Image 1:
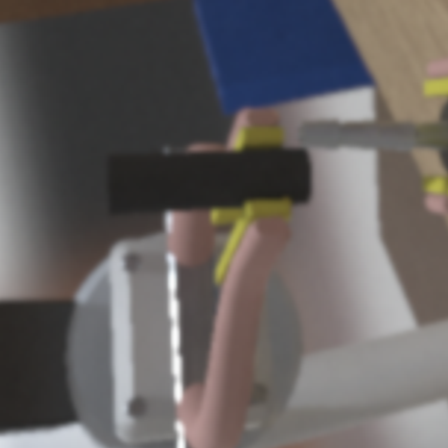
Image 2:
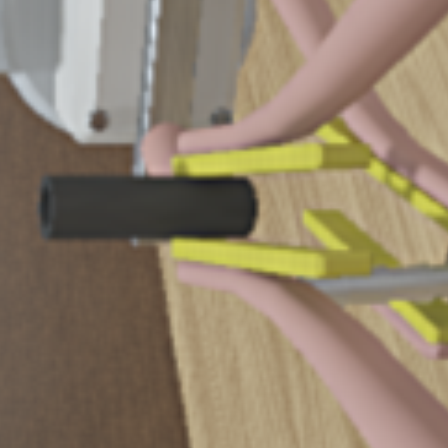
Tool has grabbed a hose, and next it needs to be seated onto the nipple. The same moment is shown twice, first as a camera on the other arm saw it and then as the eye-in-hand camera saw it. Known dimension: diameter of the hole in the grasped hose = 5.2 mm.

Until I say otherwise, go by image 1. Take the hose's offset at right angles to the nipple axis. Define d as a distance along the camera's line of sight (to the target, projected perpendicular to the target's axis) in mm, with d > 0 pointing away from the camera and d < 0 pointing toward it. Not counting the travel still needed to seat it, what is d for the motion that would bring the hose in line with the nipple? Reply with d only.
12.7

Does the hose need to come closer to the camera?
No.

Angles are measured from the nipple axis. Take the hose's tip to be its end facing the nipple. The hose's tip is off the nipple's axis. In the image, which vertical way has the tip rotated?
Up

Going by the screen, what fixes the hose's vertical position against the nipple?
Bring it higher

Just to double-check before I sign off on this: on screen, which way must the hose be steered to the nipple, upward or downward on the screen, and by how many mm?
Upward, 5.8 mm
